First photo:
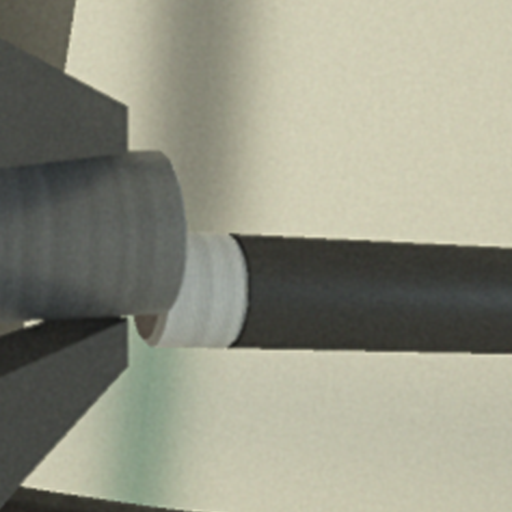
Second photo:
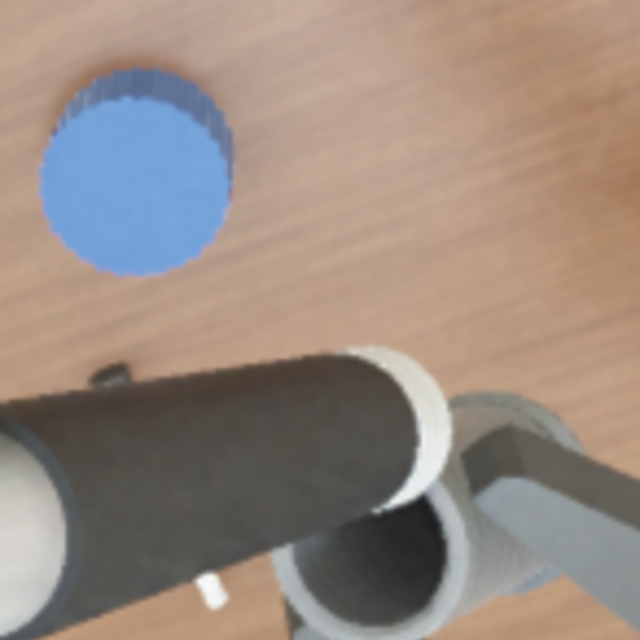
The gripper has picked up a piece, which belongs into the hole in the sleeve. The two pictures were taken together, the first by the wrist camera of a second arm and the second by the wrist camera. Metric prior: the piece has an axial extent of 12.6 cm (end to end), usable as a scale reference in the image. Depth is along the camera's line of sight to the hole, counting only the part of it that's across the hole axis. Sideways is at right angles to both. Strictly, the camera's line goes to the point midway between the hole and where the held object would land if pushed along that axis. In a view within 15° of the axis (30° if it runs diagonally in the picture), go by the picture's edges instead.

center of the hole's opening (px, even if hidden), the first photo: (161, 230)
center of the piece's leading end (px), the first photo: (145, 287)
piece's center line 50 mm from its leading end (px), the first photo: (456, 298)
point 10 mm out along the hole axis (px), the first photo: (230, 228)
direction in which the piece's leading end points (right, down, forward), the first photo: [-0.96, -0.08, -0.26]
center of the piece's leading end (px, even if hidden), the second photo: (373, 426)
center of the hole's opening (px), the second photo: (364, 547)
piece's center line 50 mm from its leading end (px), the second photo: (205, 470)
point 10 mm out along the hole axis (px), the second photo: (328, 562)
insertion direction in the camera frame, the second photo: [0.54, -0.02, 0.84]
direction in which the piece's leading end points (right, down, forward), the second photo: [0.48, 0.02, 0.88]
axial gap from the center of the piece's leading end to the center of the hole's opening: 0.7 mm
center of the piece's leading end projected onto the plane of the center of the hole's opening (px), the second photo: (376, 425)
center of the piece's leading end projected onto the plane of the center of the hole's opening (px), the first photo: (141, 287)

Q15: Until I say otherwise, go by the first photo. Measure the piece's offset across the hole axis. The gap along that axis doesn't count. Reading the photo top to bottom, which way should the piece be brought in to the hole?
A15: Toward the top

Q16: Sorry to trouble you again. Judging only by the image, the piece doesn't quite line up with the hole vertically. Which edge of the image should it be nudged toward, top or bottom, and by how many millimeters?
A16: Top, 7.6 mm

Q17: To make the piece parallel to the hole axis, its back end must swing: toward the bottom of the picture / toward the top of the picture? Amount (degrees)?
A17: up, 5°

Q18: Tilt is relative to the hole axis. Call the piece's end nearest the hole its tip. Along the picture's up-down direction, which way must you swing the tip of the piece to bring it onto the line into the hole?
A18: Downward

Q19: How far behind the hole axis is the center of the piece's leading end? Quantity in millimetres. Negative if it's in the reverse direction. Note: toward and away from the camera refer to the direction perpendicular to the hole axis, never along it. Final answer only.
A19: 10.4

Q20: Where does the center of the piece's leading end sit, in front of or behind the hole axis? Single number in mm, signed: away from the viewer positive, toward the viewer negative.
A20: 10.4

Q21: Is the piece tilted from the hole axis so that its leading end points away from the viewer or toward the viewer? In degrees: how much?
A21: 0°

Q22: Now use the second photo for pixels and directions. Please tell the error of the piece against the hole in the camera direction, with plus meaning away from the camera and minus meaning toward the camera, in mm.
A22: -6.2 mm
